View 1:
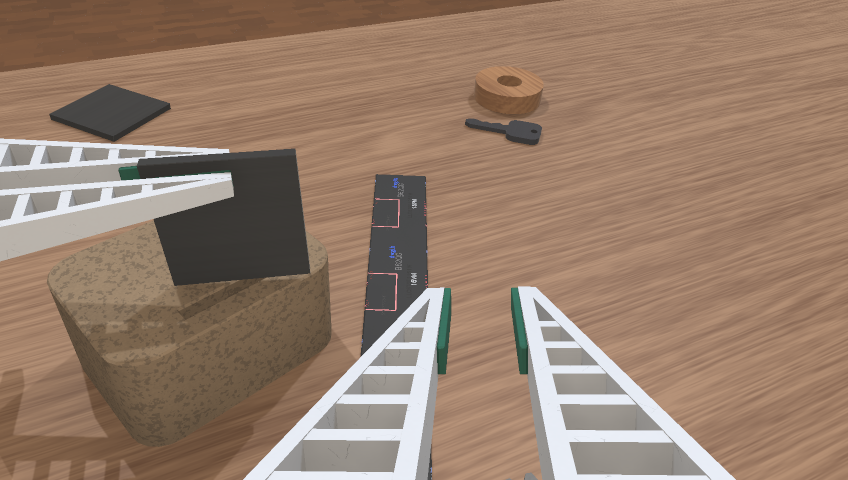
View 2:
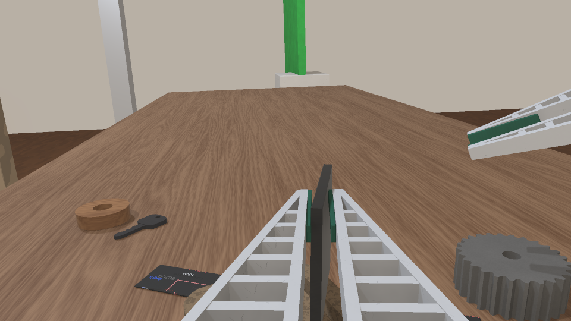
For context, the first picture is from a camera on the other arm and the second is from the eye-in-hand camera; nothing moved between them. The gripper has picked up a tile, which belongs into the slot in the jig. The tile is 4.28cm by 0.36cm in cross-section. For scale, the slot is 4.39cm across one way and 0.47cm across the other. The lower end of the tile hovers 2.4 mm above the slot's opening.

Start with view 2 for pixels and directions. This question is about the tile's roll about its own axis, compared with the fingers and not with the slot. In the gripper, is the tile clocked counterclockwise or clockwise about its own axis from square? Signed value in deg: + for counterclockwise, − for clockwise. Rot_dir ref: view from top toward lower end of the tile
-6

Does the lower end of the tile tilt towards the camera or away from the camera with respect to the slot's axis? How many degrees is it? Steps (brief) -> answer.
If it were straight, the tile would be seen about 56° from end-on
It's seen about 54° from end-on
Its top leans 56 - 54 = 2° towards the camera, so its lower end points away from the camera
Answer: away, 2°

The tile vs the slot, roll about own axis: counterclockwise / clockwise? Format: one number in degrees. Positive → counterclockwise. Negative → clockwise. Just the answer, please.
-35

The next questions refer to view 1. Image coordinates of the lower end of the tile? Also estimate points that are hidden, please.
(243, 276)

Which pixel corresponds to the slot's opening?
(244, 281)

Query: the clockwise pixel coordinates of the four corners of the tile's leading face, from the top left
(175, 278), (310, 266), (310, 273), (174, 286)

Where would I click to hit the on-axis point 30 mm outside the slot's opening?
(232, 207)

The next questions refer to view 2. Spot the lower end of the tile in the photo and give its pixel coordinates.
(321, 294)

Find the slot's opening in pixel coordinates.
(321, 300)

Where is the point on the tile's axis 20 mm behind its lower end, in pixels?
(322, 249)

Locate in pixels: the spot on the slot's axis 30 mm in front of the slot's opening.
(321, 229)

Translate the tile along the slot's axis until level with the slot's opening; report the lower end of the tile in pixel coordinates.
(321, 300)

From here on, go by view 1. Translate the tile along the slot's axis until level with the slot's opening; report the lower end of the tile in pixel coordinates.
(244, 281)
